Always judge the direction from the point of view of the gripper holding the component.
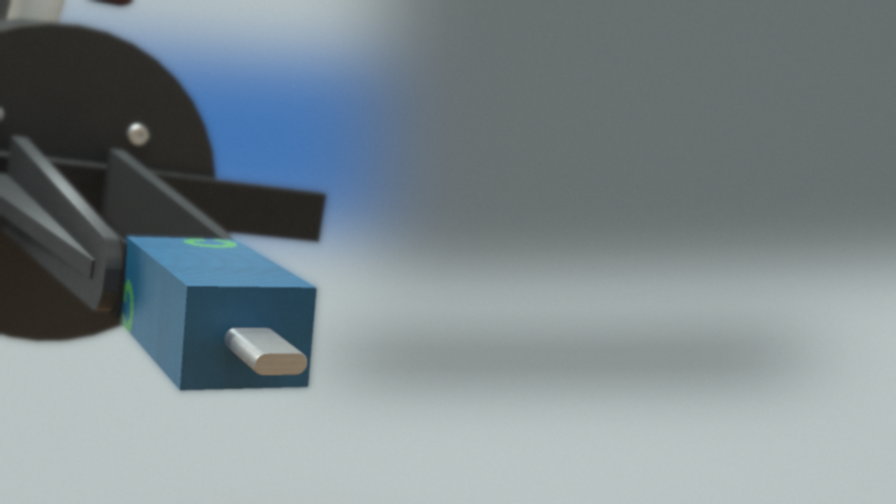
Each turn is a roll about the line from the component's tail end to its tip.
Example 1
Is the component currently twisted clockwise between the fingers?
yes

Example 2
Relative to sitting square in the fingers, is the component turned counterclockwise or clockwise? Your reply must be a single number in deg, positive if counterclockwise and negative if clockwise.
-4.1
